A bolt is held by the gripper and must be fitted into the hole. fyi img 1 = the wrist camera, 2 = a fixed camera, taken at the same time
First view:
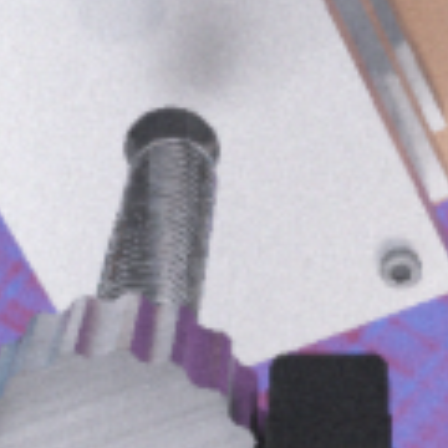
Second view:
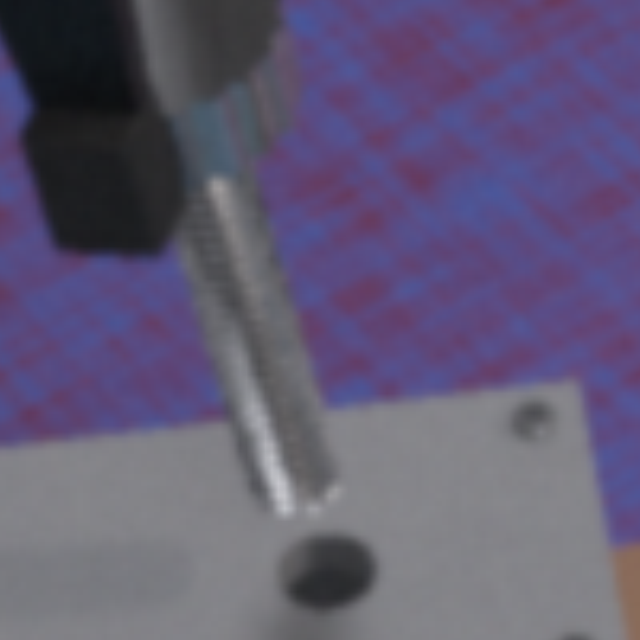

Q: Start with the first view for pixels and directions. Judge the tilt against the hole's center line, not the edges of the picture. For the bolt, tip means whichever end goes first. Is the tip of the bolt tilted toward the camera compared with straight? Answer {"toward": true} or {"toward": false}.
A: {"toward": false}

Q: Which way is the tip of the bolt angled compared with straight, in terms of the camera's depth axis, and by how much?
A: Away from the camera, 9°

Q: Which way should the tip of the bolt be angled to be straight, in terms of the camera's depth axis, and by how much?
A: Toward the camera, 9°

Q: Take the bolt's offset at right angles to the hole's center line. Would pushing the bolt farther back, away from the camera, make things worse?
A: No

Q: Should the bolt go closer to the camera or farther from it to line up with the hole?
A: Farther

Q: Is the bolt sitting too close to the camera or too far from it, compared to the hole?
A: Too close
